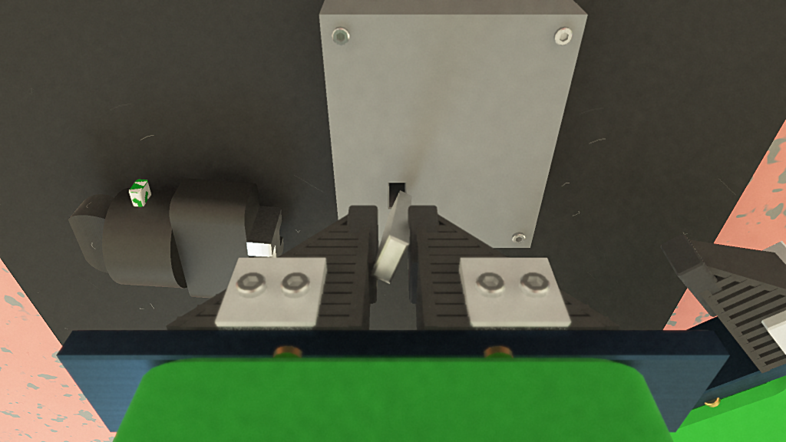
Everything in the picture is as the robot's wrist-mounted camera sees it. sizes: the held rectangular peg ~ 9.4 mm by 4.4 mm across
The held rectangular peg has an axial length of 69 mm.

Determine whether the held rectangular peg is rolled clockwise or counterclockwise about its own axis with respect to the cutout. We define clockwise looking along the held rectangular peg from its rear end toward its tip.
Clockwise
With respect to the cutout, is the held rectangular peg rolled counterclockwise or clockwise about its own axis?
Clockwise
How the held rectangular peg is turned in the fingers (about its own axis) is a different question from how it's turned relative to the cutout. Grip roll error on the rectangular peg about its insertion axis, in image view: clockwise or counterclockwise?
clockwise
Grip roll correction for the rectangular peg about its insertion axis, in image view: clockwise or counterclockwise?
counterclockwise
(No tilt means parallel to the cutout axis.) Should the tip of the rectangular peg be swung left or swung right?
It should be swung left.
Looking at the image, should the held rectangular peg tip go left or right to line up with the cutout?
Left
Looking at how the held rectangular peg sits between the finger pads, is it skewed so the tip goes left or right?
Right
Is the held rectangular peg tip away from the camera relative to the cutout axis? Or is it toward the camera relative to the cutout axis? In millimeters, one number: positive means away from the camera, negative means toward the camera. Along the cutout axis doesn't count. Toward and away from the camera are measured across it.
1
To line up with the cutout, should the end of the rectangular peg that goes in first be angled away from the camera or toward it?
toward
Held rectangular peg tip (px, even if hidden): (400, 205)
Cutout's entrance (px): (397, 195)
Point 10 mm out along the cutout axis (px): (397, 213)
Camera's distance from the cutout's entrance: 16.7 cm
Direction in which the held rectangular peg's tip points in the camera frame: [0.05, -0.20, 0.98]
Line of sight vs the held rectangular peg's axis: 10 degrees
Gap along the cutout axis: 4 mm
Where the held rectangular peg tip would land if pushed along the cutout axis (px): (400, 199)
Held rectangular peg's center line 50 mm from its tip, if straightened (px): (402, 321)
